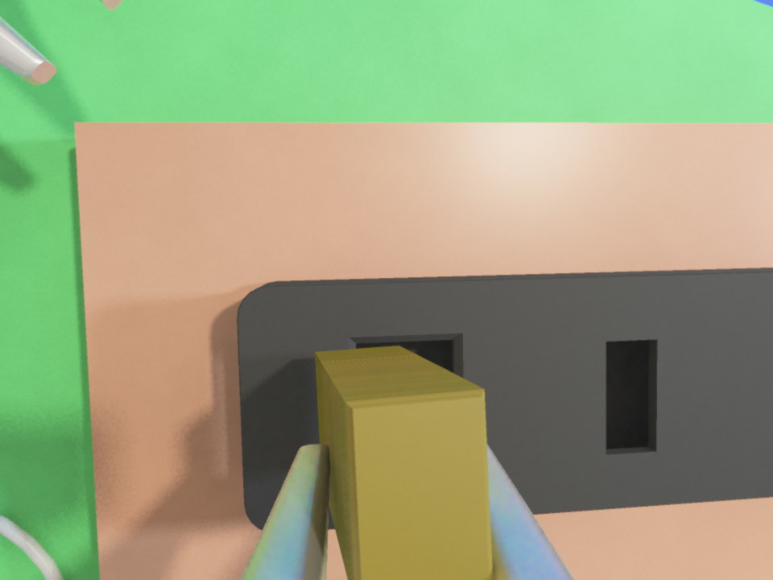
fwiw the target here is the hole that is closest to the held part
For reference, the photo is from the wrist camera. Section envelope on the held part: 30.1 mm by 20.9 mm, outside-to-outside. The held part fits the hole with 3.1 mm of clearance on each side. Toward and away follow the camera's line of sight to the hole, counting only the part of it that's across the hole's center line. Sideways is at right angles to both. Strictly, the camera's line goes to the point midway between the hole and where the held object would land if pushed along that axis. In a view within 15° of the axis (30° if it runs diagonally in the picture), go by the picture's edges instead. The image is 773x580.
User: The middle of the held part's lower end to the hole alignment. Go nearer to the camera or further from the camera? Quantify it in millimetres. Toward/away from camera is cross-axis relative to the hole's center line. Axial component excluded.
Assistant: 8.5 mm further
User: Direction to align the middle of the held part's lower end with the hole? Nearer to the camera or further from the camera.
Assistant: Further
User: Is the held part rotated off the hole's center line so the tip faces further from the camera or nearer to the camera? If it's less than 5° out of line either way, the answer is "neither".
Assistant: neither
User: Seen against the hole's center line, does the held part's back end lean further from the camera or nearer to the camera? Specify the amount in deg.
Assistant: 1° nearer
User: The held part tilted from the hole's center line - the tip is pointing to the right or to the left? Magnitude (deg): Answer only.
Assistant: 6° left
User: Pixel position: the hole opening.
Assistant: (407, 408)
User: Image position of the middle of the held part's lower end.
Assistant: (359, 408)
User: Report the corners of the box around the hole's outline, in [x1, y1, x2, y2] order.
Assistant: [356, 340, 457, 477]
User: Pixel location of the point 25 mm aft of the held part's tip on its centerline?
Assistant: (377, 434)
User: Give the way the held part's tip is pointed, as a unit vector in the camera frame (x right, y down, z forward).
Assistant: [-0.19, -0.01, 0.98]
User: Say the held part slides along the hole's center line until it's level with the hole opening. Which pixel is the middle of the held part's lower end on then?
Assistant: (357, 396)
